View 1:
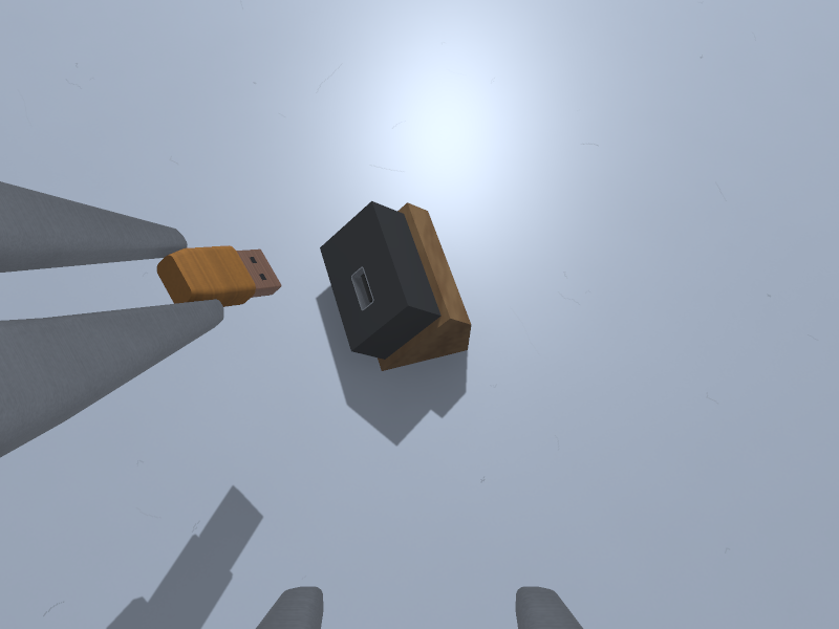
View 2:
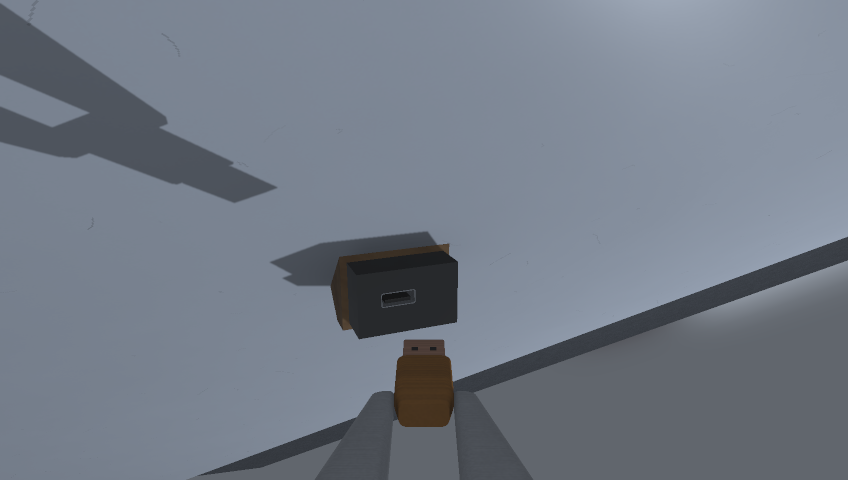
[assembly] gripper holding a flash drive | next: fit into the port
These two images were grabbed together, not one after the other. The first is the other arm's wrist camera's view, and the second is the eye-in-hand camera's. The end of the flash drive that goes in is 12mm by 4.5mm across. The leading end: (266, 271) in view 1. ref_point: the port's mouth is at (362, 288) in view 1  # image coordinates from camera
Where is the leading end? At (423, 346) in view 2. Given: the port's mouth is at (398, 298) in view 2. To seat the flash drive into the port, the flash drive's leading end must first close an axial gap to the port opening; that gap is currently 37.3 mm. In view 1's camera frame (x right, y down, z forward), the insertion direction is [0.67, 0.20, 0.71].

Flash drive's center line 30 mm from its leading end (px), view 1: (186, 279)
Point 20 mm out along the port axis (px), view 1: (311, 272)
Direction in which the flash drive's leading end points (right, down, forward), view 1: [0.51, -0.10, 0.85]
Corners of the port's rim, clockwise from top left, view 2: (381, 294), (414, 289), (414, 302), (382, 307)
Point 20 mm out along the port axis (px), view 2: (418, 320)
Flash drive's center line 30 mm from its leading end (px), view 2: (423, 405)
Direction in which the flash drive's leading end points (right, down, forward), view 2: [0.00, -0.31, 0.95]
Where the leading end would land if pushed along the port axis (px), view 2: (386, 300)
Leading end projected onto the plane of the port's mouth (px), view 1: (366, 301)
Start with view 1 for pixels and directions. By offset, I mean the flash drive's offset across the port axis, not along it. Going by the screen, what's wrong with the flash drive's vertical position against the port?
It's low
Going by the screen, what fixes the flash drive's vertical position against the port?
Bring it higher
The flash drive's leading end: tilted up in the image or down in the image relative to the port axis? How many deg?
Up, 14.0°
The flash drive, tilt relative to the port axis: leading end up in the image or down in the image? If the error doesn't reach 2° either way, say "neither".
Up
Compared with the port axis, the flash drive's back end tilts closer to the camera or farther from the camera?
Closer
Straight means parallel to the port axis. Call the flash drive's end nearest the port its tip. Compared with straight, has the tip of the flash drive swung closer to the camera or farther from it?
farther
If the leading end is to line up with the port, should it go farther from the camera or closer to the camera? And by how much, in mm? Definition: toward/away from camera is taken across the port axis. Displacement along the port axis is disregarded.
Farther, 3 mm
